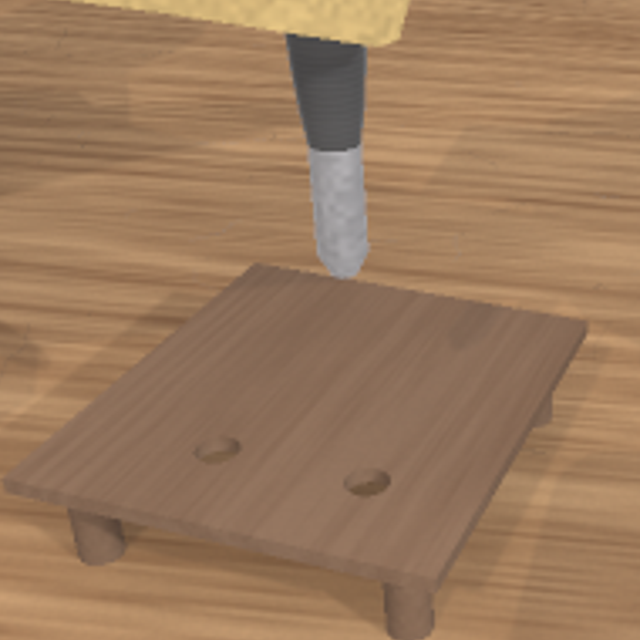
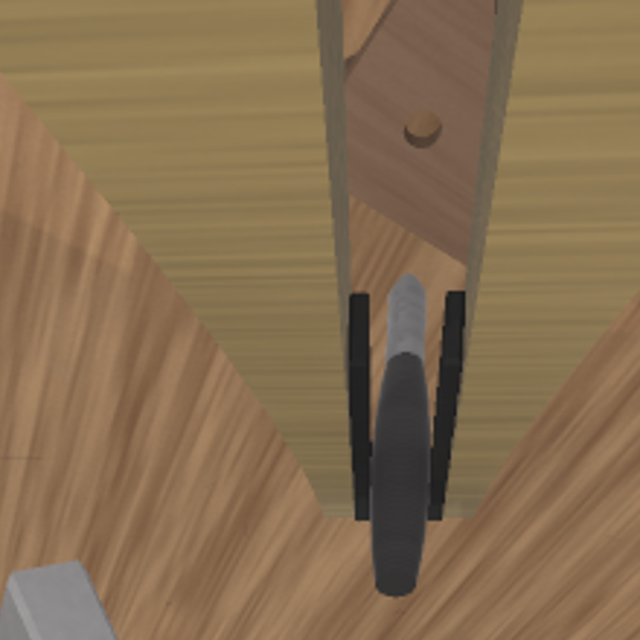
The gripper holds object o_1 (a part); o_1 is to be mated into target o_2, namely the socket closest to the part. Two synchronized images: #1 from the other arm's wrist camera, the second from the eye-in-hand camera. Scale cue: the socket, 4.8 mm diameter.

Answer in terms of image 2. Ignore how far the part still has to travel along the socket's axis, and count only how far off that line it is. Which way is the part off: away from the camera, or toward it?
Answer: toward
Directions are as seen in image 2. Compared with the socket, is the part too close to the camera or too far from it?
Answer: Too close
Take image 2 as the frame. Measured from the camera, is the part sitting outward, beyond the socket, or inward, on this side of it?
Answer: Inward
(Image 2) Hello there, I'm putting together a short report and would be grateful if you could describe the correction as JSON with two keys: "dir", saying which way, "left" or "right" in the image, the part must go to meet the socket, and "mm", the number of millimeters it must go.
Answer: {"dir": "right", "mm": 1.1}
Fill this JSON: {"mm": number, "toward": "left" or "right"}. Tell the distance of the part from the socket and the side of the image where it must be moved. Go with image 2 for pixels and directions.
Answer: {"mm": 1.1, "toward": "right"}
